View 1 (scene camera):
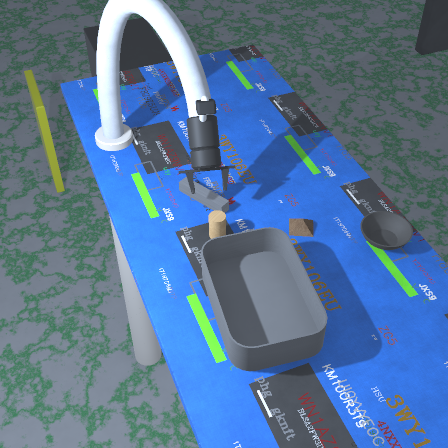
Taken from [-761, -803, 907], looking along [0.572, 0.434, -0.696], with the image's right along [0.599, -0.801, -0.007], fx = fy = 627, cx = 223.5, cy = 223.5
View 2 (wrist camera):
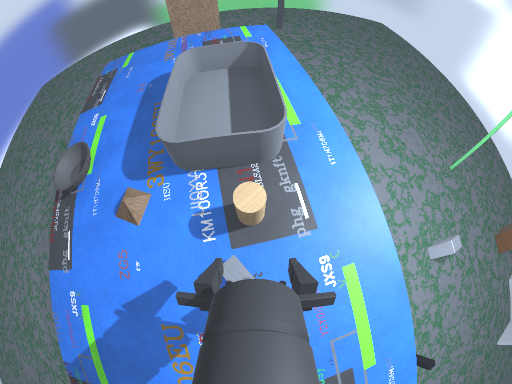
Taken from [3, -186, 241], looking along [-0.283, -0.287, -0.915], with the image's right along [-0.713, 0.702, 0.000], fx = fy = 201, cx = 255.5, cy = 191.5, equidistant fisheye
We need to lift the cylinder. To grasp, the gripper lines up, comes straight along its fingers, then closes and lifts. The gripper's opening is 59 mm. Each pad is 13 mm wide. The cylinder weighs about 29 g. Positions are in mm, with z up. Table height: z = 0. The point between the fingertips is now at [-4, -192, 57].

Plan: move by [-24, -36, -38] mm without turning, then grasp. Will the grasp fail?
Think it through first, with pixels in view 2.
Open fingertips: [223, 229] and [274, 229]
Their height above the table: 19 mm
Way in: clear.
Between the pads: nothing. They close 6 mm to the side of it.
Answer: Yes.

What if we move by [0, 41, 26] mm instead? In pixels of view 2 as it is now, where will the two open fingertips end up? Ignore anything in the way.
[255, 301] and [330, 296]

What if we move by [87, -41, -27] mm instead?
[147, 287] and [196, 294]

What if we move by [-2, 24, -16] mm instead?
[244, 282] and [304, 280]

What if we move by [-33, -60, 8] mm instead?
[205, 194] and [267, 194]

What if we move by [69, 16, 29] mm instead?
[169, 331] and [244, 339]

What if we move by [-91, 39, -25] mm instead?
[312, 231] and [359, 229]

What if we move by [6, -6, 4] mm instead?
[213, 264] and [279, 264]
